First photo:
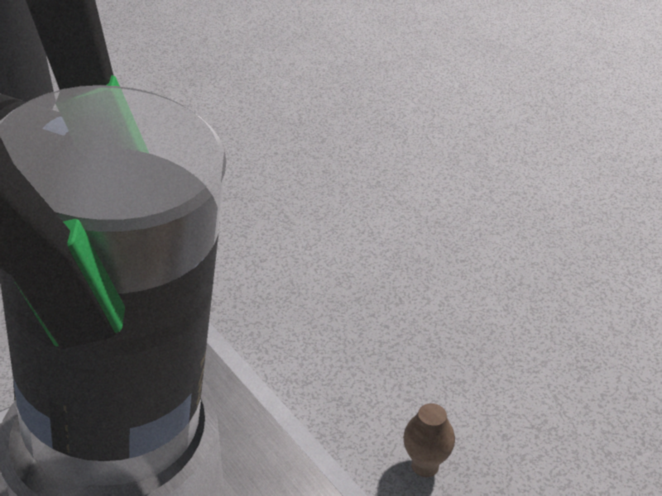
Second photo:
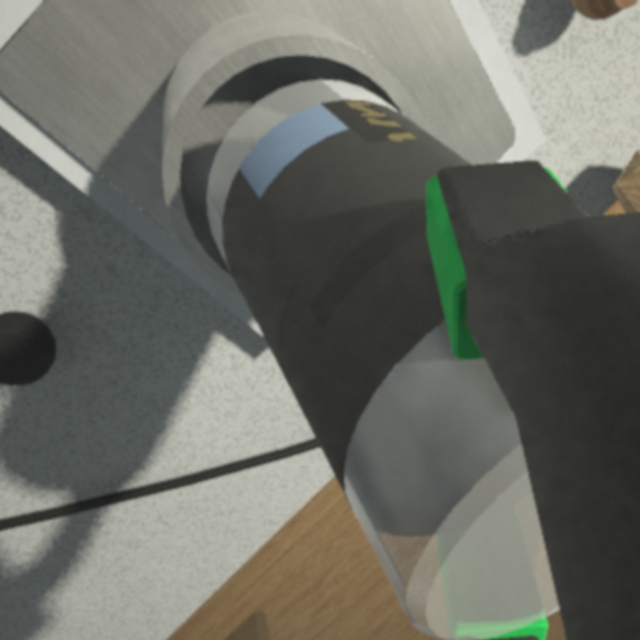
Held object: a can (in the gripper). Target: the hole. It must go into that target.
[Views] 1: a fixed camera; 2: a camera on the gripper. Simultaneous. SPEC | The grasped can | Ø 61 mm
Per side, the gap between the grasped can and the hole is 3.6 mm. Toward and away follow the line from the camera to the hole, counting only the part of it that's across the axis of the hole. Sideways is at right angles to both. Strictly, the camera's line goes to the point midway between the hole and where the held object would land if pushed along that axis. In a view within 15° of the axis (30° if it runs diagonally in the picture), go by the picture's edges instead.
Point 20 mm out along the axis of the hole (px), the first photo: (100, 387)
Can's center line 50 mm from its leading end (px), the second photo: (396, 292)
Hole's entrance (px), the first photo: (108, 425)

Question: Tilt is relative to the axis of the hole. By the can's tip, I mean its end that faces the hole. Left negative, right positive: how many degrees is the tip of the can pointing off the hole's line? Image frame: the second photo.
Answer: -6.2°

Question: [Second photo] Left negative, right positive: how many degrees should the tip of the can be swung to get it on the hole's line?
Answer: 6.2°
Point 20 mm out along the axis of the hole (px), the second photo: (321, 218)
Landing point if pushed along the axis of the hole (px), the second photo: (313, 190)
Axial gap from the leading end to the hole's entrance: 6 mm
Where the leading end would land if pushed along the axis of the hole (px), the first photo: (113, 425)
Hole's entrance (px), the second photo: (306, 191)
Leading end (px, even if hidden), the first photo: (111, 414)
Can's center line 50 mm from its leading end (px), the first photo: (110, 318)
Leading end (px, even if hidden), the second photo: (317, 198)

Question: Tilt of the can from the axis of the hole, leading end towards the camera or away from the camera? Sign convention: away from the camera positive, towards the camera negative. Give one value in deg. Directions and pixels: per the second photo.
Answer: -7.4

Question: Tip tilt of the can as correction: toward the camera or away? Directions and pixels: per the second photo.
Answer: As correction, the tip should be tilted 7.4° away from the camera.
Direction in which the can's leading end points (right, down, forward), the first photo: [-0.17, 0.72, 0.68]
